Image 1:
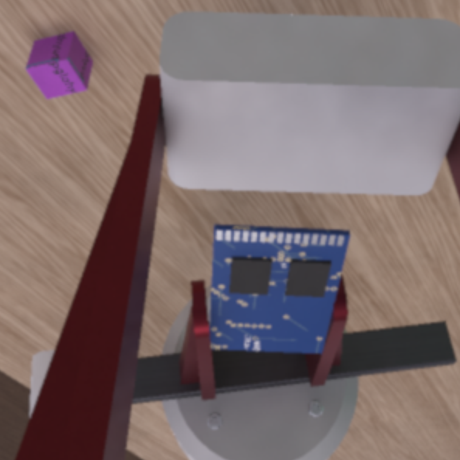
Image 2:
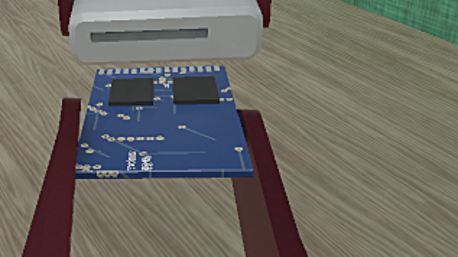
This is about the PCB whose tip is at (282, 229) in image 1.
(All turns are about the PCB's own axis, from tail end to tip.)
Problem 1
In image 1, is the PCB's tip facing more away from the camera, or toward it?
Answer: Toward
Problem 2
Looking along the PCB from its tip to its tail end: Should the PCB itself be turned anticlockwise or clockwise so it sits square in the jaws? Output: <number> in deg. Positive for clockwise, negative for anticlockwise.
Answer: -7
